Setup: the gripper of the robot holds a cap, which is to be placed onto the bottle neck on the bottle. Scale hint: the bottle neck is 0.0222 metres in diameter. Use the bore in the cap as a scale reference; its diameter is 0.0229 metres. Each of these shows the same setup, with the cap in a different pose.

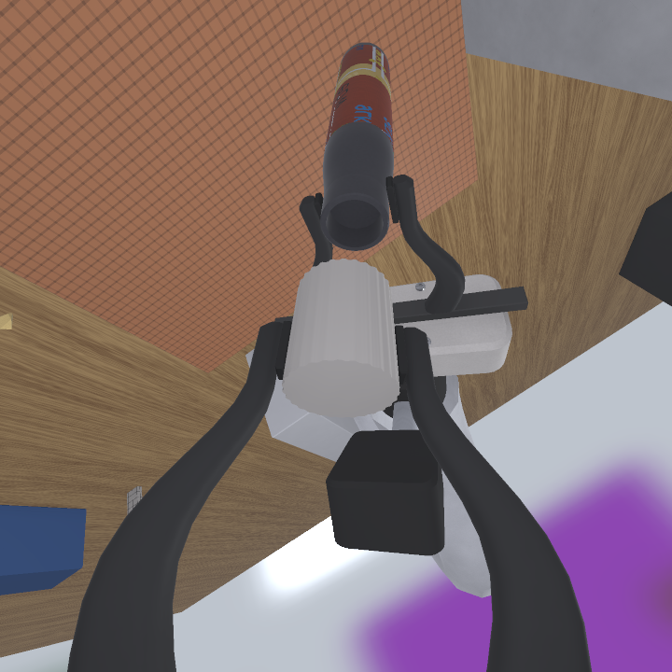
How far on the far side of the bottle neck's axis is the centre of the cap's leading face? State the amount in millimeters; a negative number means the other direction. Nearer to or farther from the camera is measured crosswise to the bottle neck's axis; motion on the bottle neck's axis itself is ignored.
5.3
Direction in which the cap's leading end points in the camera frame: [0.03, -0.78, 0.63]

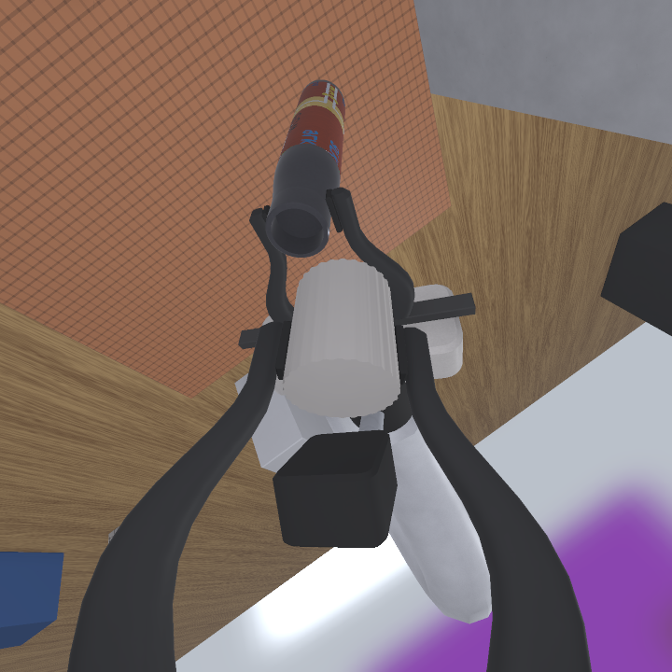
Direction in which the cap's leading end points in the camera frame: [0.02, -0.77, 0.63]

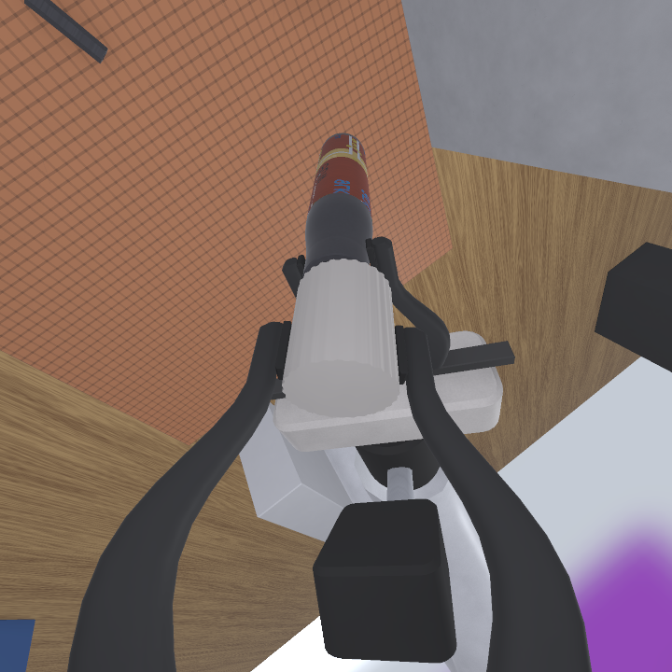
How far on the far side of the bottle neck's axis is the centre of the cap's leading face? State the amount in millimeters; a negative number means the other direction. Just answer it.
-4.0
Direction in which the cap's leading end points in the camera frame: [0.03, -0.78, 0.63]
